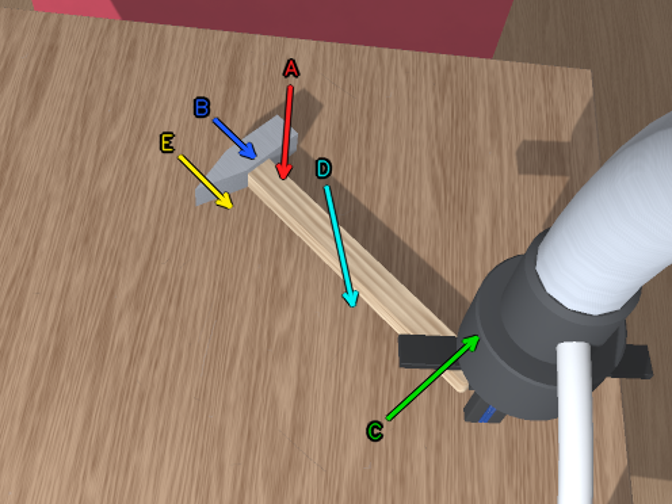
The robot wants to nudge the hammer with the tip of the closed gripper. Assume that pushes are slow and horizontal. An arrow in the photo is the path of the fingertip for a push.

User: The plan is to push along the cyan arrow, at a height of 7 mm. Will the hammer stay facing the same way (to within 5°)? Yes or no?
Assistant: No

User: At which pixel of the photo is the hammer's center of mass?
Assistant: (265, 172)

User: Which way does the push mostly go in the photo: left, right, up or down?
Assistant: down
